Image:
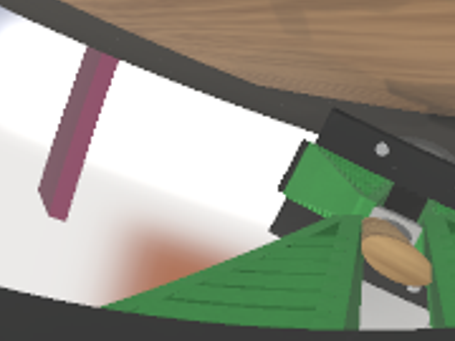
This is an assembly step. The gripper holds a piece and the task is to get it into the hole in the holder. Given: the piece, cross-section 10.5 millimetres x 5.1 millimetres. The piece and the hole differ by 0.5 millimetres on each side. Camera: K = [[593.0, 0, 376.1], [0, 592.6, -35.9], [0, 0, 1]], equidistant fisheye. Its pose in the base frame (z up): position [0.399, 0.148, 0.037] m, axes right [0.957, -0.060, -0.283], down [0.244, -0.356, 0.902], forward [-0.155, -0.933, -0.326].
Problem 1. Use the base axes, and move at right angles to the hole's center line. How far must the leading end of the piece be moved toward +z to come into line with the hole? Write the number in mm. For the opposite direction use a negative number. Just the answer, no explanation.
1.0
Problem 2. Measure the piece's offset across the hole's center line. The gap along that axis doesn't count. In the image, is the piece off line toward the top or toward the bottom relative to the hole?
Toward the top
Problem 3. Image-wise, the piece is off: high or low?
High
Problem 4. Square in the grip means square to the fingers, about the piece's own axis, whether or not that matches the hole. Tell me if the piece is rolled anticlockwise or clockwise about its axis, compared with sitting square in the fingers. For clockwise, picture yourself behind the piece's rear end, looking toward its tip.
Clockwise
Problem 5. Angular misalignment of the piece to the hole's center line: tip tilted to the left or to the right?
Left
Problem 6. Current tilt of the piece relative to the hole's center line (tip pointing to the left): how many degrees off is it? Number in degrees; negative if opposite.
4
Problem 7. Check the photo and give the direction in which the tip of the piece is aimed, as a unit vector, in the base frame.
[-0.07, -1.00, 0.04]
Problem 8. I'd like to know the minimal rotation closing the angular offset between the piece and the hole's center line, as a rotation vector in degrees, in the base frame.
[1, 0, 4]
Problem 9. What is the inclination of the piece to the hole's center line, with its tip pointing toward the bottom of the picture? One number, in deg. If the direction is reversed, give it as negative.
-1
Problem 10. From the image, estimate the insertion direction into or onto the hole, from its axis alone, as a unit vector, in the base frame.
[0.00, -1.00, 0.03]
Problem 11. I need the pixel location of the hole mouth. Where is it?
[391, 231]
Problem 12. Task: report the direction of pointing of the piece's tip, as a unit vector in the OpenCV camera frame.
[-0.02, 0.37, 0.93]
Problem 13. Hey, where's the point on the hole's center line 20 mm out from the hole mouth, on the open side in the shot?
[388, 236]
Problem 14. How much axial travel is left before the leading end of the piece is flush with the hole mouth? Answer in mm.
Can't tell exactly from nearly end-on: about 11 to 28 mm. A side view would help.
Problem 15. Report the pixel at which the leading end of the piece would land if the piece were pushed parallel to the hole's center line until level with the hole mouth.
[386, 226]
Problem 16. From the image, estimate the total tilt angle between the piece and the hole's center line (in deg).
4°
